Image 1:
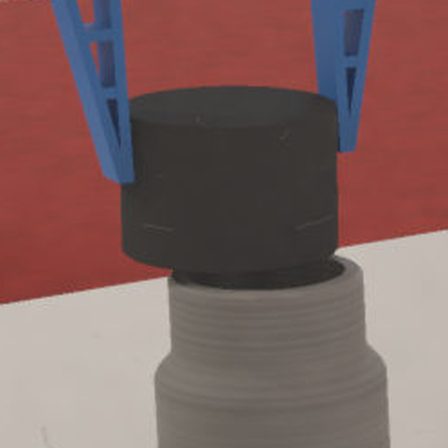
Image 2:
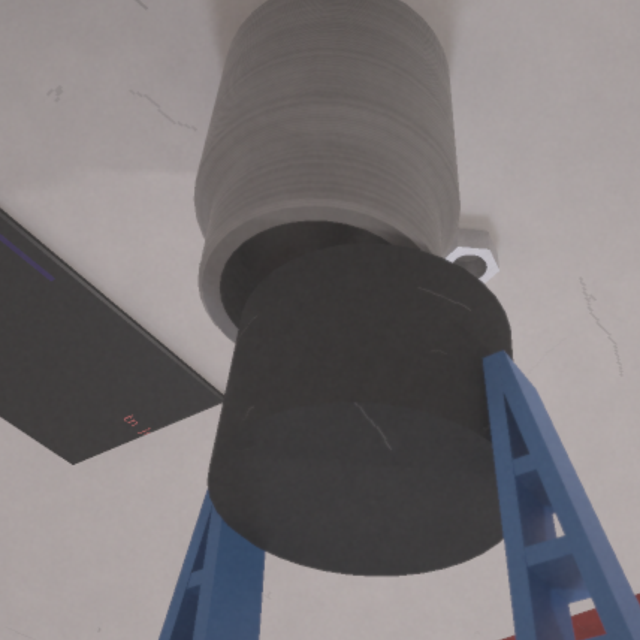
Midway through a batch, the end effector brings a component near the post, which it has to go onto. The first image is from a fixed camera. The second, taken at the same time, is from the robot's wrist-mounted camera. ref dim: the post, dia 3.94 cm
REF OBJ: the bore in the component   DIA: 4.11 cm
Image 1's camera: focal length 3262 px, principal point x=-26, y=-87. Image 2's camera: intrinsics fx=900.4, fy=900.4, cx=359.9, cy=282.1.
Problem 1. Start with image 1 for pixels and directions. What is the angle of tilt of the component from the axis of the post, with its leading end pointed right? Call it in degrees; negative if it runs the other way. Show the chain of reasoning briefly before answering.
Leading end at x=229, y=247
20 mm back along its center line: x=228, y=151
If it were straight, that would be at x=224, y=151
The difference has a component of 3.4 px right
At about 4.93 px/mm, that's 3.4 / 4.93 = 0.7 mm
Its rear end leans asin(0.7 / 20) = 2° that way, so its leading end points left
Answer: -2
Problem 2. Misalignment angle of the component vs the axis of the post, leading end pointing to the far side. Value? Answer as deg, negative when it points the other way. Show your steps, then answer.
Leading end at x=229, y=247
20 mm back along its center line: x=228, y=151
If it were straight, that would be at x=224, y=151
The difference has a component of 0.2 px to the near side
At about 0.97 px/mm, that's 0.2 / 0.97 = 0.2 mm
Its rear end leans asin(0.2 / 20) = 1° that way, so its leading end points to the far side
Answer: +1
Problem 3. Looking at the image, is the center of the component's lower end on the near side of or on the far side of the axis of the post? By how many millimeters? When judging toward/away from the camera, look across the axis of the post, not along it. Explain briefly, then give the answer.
Image 1: leading end at x=229, y=247, post at x=264, y=271
Image 2: leading end at x=374, y=342, post at x=320, y=296
Let g be the gap along the axis, d the offset away from image 1's camera, and s the offset to the right in image 1
s ≈ -6.8 mm
In image 1 it looks 5.1 mm out along the axis: 0.97 g + 0.23 d = 5.1
In image 2 it looks 6.7 mm out along the axis: 0.72 g + 0.66 d + 0.22 s = 6.7
Solving: g = 3.1 mm, d = 9.0 mm
Answer: far side, 9.0 mm
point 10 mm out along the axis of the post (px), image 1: x=262, y=222
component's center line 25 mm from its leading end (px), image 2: x=366, y=472
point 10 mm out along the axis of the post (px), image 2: x=316, y=343
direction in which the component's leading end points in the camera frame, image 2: [0.06, -0.70, 0.71]
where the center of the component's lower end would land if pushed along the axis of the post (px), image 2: x=375, y=328
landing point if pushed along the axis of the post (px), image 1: x=230, y=262
